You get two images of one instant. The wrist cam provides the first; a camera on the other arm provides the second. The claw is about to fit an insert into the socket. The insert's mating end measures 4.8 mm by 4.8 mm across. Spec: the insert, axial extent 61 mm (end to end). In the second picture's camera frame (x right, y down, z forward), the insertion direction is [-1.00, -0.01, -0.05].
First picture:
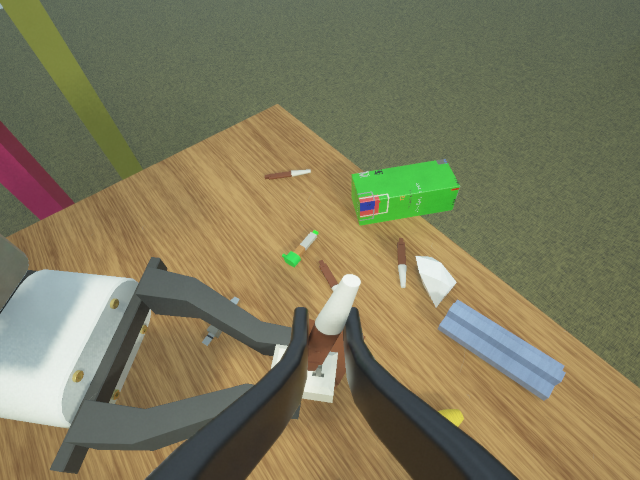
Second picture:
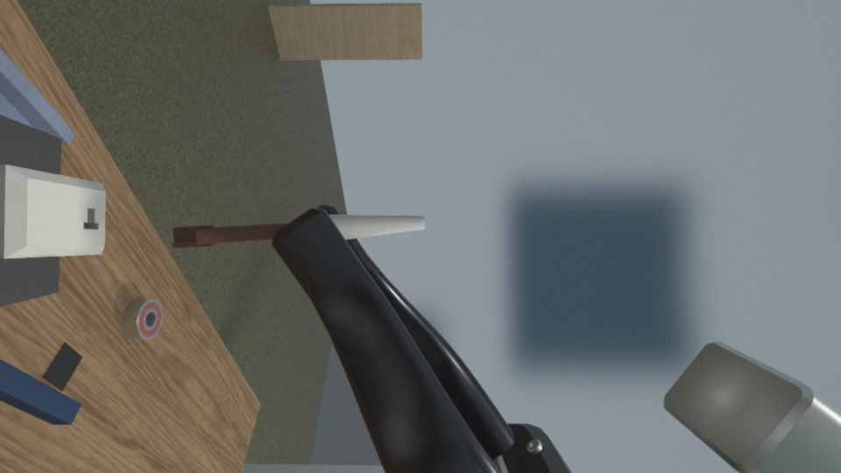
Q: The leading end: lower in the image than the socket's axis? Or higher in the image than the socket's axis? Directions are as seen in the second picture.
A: Lower
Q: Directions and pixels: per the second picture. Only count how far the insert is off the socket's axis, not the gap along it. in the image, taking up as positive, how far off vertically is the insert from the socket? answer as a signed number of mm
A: -4.3 mm
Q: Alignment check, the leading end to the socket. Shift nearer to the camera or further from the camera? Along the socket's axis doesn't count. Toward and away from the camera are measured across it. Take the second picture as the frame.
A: Further
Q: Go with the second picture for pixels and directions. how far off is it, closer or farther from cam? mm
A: closer, 3.1 mm
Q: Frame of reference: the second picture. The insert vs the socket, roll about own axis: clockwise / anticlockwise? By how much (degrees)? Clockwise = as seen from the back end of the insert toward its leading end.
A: Anticlockwise, 6 degrees
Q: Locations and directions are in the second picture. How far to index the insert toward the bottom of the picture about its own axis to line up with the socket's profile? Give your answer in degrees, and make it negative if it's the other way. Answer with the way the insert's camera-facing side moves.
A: -6
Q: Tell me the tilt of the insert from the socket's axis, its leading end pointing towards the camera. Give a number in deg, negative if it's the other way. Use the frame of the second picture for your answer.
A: 11
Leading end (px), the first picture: (309,364)
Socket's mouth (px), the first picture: (318,370)
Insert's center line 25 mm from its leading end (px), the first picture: (322,338)
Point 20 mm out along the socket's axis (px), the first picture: (318,355)
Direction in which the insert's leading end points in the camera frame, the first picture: [-0.20, 0.60, 0.77]
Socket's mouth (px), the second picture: (91,218)
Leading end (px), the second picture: (174,237)
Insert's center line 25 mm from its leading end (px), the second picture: (284,230)
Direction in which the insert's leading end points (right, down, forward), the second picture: [-0.97, 0.06, -0.24]
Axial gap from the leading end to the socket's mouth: 21.2 mm
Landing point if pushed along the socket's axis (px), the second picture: (82,236)
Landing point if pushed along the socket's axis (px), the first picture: (310,379)
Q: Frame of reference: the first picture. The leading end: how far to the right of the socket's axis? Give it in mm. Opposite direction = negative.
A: -3.8
